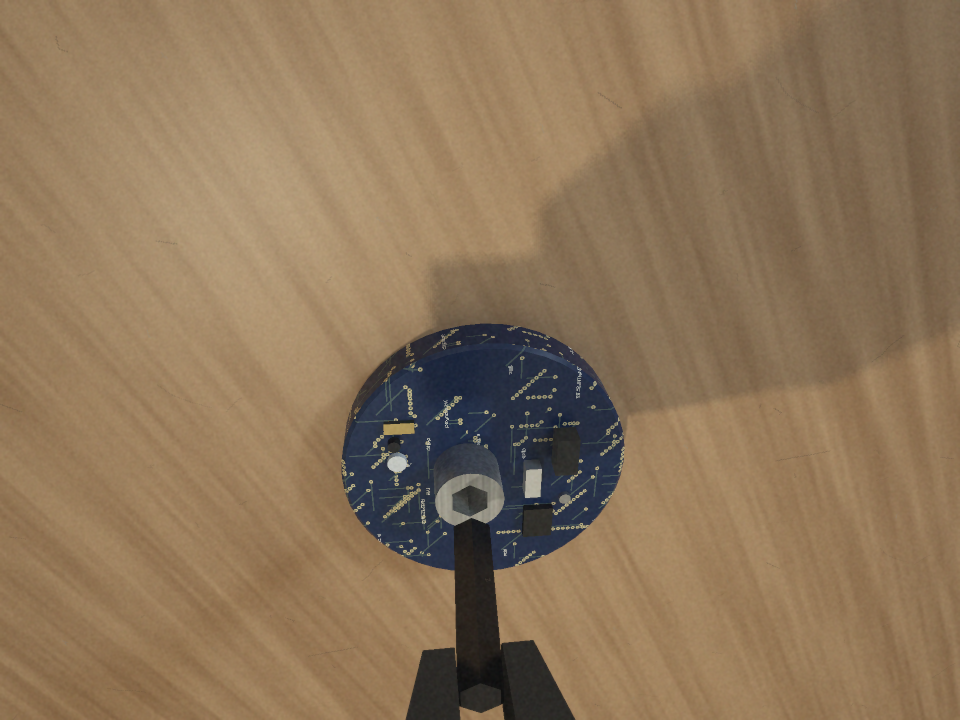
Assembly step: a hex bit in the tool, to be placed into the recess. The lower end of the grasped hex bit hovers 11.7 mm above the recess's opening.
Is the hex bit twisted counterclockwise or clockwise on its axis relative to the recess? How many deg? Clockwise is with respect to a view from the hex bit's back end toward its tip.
counterclockwise, 1 deg
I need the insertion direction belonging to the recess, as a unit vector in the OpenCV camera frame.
[-0.10, -0.48, 0.87]
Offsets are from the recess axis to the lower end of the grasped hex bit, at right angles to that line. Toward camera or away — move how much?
1.2 mm away from the camera.
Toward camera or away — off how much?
1.2 mm toward the camera.
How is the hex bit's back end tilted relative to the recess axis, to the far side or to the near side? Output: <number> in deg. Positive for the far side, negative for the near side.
-1
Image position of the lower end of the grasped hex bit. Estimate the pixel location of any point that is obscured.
(471, 531)
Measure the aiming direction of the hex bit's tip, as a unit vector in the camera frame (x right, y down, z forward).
[-0.05, -0.47, 0.88]
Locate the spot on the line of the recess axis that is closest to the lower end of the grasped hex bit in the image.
(474, 535)
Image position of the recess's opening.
(470, 501)
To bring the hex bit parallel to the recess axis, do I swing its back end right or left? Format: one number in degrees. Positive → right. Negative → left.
3
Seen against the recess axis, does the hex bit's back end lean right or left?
left
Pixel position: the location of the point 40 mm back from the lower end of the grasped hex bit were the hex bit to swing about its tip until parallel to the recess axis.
(491, 694)
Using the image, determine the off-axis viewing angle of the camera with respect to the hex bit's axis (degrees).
43 deg
